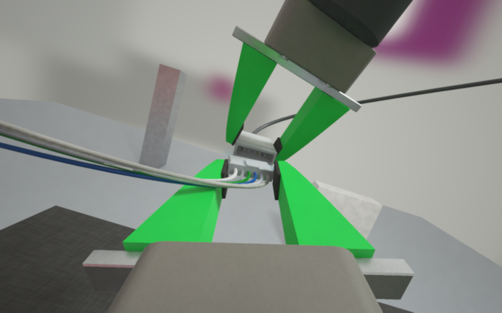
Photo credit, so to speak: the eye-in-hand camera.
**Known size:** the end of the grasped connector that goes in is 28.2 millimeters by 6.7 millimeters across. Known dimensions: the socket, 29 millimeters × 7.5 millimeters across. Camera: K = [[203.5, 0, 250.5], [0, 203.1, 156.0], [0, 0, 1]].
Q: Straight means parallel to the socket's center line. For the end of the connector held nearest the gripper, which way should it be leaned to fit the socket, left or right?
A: left

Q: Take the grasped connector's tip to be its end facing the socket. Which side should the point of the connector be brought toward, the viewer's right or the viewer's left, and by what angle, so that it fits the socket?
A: The viewer's right, 7°

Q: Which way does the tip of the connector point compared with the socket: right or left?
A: Left

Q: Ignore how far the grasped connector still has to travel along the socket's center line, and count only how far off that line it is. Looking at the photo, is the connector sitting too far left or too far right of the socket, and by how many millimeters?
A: Too far left, 6.6 mm

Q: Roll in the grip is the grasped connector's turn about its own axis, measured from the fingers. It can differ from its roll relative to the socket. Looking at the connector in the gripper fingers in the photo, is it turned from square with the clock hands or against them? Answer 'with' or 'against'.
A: with
